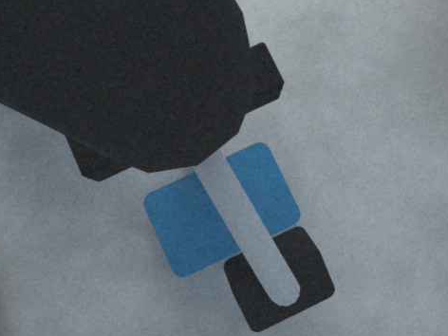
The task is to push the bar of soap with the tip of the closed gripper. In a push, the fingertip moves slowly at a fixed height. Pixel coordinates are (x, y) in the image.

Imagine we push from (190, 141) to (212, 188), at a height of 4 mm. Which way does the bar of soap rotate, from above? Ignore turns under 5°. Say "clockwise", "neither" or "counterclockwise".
neither
